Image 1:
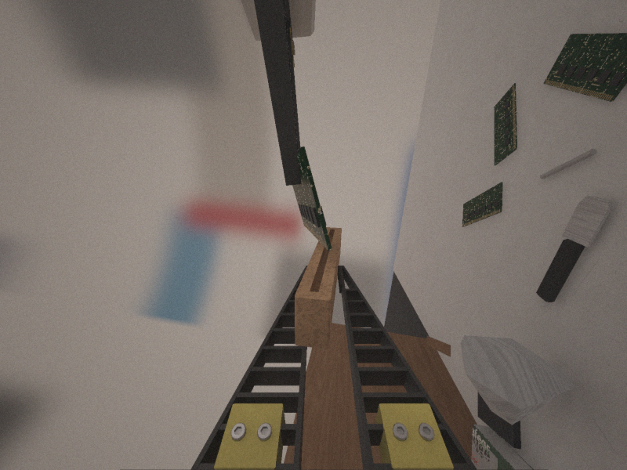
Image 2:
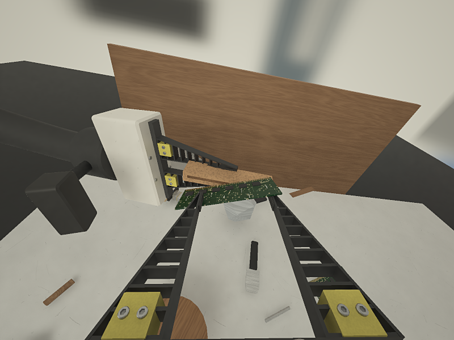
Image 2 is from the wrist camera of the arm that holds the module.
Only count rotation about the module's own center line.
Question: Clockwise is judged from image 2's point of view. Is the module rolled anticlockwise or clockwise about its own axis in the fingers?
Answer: Anticlockwise
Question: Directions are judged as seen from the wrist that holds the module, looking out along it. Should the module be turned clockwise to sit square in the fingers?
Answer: Yes
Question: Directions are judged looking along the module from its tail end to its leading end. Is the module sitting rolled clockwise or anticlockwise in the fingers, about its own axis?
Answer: Anticlockwise
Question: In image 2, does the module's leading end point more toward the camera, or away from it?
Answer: Away
